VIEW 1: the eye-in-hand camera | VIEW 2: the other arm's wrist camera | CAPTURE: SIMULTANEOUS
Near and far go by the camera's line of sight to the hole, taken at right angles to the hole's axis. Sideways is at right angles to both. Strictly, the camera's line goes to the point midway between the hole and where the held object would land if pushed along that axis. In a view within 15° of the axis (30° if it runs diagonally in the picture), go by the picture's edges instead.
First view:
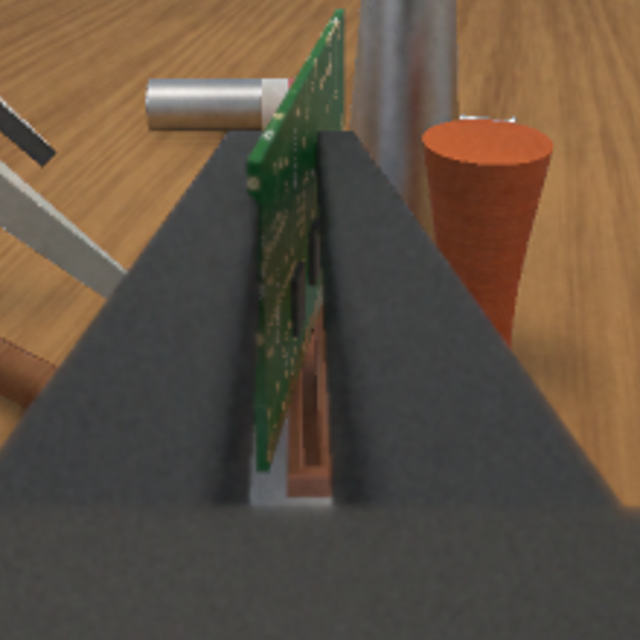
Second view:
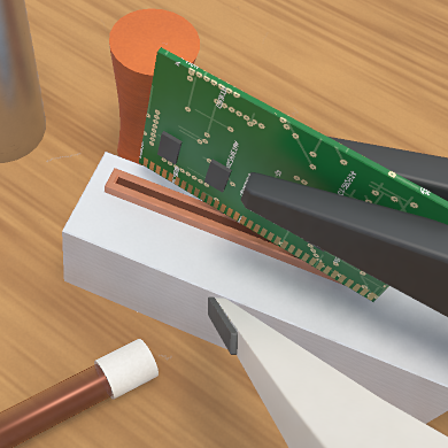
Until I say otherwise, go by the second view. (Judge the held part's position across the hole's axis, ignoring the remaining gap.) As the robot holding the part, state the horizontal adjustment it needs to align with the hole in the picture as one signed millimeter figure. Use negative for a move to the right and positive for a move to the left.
+2.9 mm

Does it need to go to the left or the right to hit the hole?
left

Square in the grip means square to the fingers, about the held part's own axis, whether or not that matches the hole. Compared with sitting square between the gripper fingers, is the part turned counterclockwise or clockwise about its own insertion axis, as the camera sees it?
Clockwise

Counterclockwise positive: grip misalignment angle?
-11°

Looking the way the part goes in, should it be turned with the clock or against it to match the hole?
Against it

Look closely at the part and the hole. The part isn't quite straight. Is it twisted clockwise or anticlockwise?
clockwise
